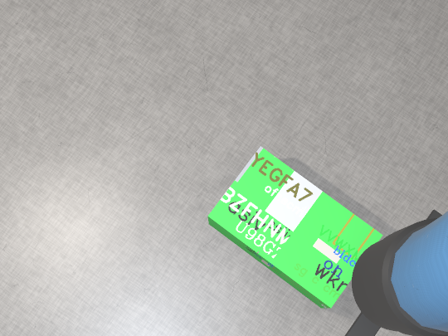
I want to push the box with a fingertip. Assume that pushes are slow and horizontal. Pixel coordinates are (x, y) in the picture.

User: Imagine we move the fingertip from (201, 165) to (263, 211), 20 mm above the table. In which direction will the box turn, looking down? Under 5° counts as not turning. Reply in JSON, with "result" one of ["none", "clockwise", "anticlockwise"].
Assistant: {"result": "none"}
